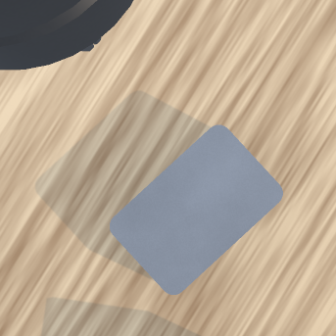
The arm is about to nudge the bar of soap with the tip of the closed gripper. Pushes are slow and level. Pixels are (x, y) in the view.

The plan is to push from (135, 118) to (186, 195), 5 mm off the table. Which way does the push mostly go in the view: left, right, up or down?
down

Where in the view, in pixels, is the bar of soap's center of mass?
(196, 210)

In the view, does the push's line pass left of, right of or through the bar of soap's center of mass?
Through it

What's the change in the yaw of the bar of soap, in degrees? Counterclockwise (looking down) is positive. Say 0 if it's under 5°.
0
